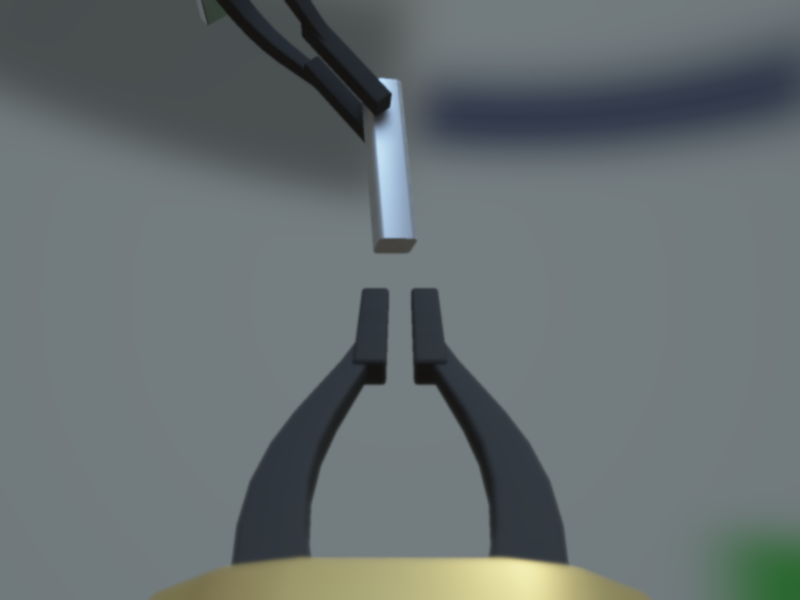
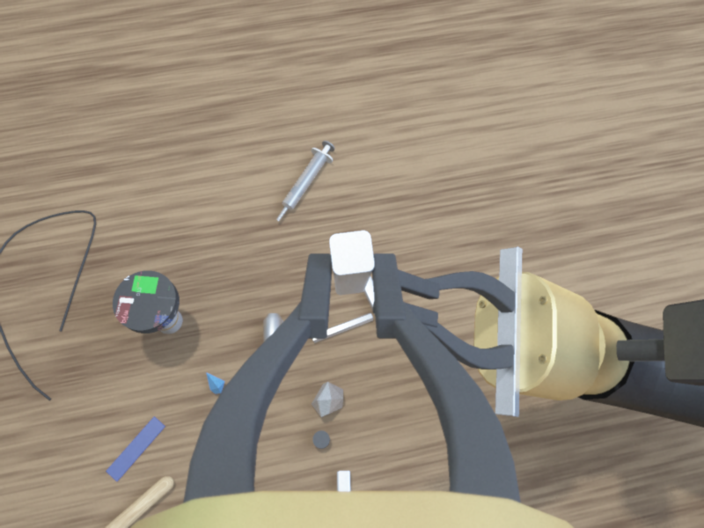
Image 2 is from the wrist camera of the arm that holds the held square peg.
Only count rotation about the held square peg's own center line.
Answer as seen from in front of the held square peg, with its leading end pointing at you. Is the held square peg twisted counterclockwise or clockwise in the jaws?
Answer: Clockwise
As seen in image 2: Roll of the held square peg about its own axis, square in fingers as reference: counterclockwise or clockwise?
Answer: Counterclockwise
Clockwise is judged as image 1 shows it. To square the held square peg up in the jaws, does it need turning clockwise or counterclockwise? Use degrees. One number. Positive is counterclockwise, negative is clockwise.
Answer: 7
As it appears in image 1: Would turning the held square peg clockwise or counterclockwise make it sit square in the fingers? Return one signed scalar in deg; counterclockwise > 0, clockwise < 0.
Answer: 7
